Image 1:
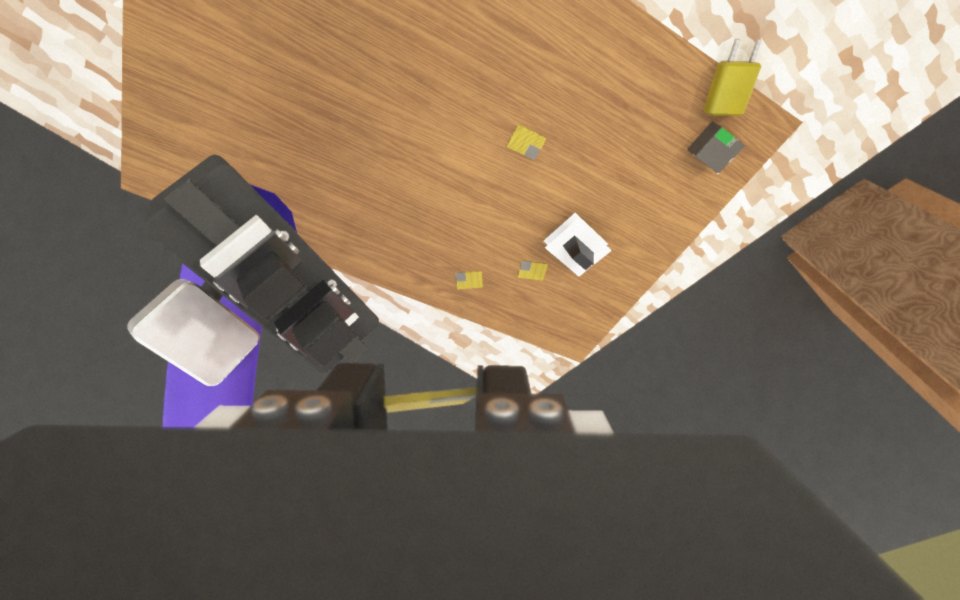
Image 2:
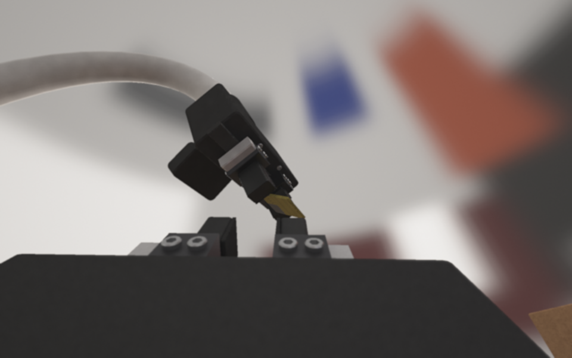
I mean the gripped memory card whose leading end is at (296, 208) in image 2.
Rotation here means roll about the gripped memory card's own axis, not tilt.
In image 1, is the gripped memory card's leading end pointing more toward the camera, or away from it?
away
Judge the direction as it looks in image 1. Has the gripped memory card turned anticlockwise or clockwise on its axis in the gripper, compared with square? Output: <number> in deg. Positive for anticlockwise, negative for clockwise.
7.9
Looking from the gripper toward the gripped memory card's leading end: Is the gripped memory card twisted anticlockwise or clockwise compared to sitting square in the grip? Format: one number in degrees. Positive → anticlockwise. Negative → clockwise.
7.9
